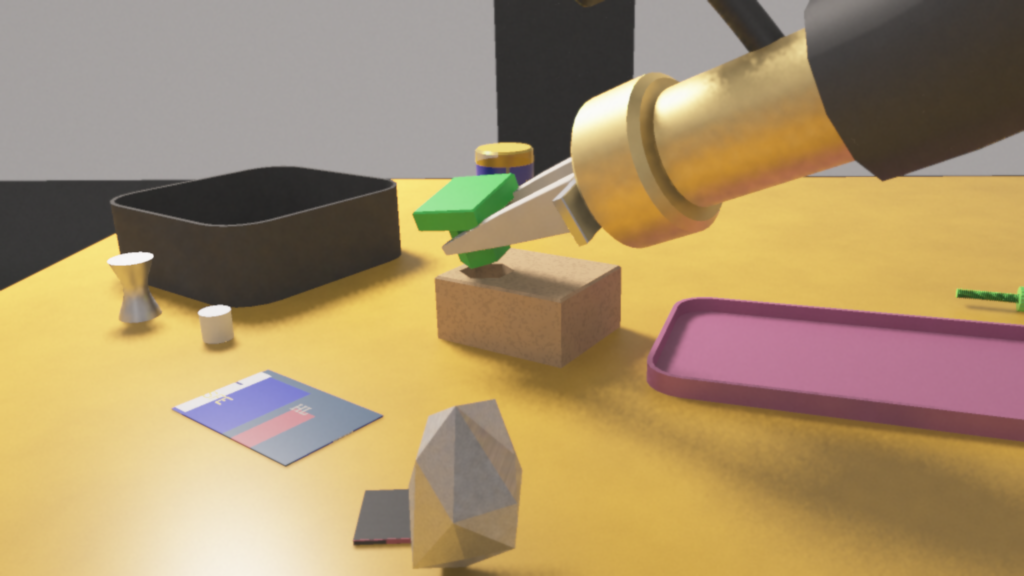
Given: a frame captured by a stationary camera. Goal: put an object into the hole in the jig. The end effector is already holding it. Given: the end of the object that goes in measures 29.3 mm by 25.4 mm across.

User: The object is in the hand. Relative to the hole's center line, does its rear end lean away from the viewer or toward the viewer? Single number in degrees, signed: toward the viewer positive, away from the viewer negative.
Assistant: +8.8

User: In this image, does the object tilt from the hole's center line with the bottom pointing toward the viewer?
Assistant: no

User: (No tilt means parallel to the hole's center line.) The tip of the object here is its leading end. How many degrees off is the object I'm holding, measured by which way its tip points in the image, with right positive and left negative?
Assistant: 16.5°

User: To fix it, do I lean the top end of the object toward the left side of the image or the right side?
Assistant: Right side

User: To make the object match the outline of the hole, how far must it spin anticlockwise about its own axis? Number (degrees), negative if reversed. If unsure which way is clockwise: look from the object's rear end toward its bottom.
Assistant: -0.4

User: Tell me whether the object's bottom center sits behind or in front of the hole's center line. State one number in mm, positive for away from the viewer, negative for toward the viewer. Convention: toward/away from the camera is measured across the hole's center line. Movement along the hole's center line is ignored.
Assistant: +0.3

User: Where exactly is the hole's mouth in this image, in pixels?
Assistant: (486, 270)

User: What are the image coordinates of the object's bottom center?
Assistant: (485, 254)

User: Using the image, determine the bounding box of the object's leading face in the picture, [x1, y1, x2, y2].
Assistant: [461, 241, 509, 267]

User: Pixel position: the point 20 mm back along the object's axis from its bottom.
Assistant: (473, 222)

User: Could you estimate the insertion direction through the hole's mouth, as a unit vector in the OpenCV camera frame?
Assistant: [0.02, 0.95, 0.32]

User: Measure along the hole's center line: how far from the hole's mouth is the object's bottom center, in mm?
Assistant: 9.1 mm

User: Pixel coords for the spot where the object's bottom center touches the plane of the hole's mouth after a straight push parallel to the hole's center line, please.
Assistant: (486, 270)
